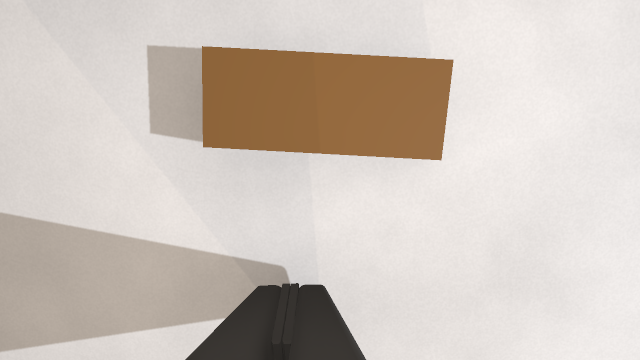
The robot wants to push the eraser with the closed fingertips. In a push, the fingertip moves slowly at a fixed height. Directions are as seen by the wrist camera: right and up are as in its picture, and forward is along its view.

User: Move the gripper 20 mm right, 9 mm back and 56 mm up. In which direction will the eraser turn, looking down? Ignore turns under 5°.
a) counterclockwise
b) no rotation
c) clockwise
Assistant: a
